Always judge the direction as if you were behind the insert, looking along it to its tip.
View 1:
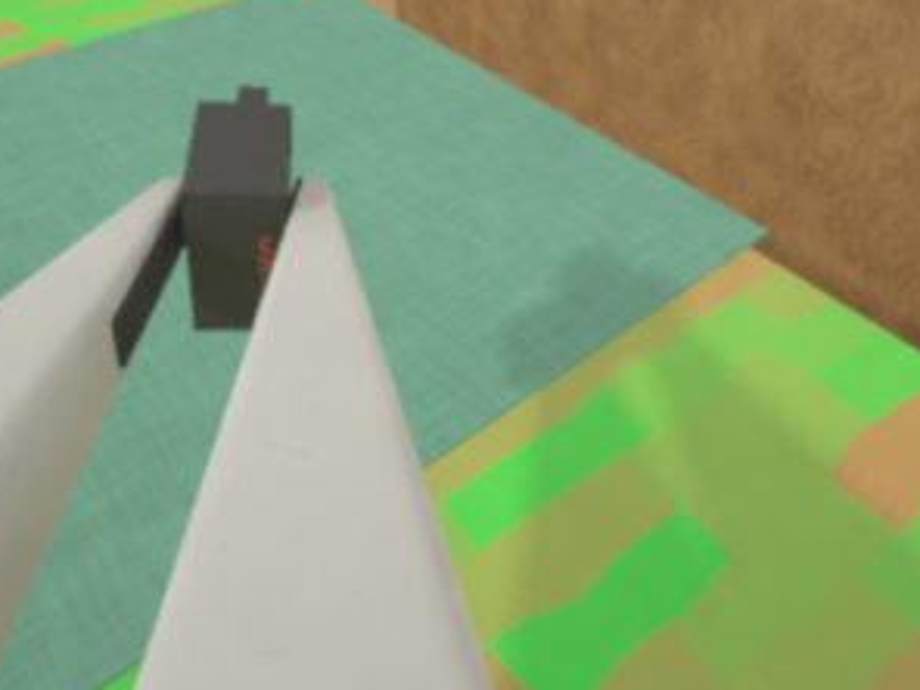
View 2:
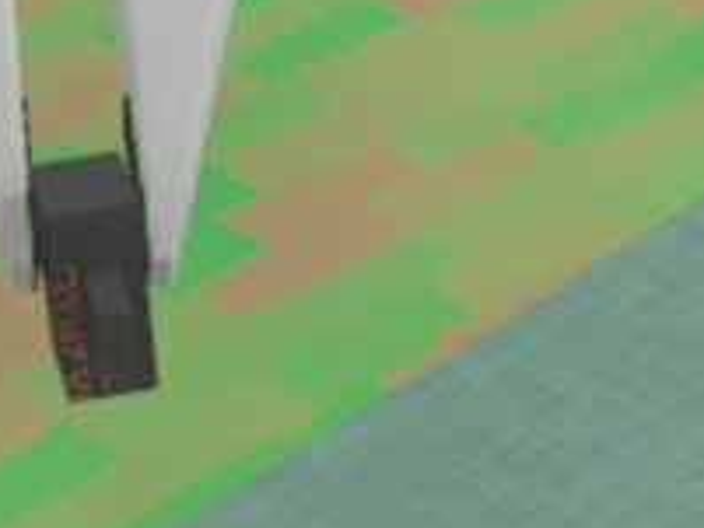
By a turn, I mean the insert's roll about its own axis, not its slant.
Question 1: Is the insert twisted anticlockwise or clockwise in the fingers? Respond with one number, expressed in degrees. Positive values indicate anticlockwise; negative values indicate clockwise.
-7

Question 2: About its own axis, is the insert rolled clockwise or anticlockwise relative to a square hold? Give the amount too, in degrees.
7° clockwise
